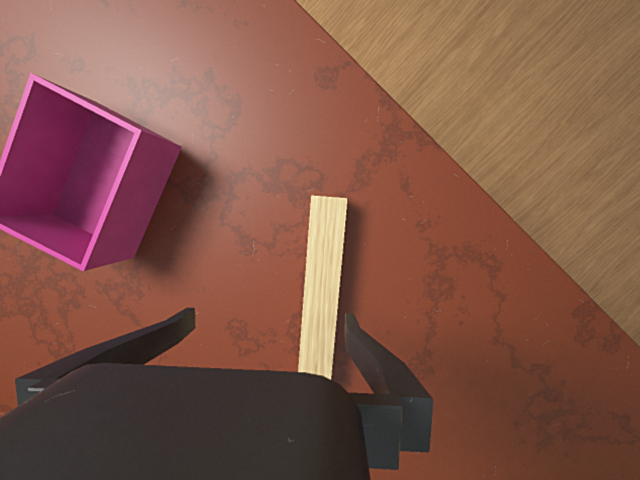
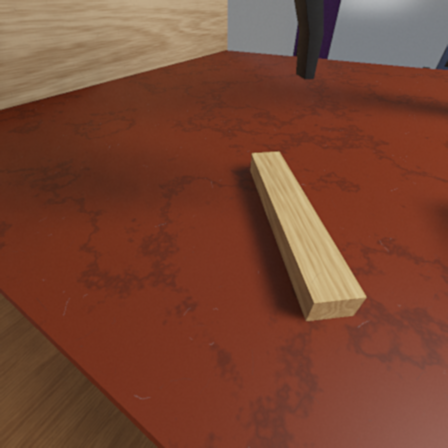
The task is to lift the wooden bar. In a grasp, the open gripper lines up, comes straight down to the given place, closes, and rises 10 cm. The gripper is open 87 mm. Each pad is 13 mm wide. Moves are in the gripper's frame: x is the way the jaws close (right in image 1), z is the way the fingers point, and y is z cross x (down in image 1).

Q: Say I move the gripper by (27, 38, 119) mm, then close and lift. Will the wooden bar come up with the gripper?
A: Yes.
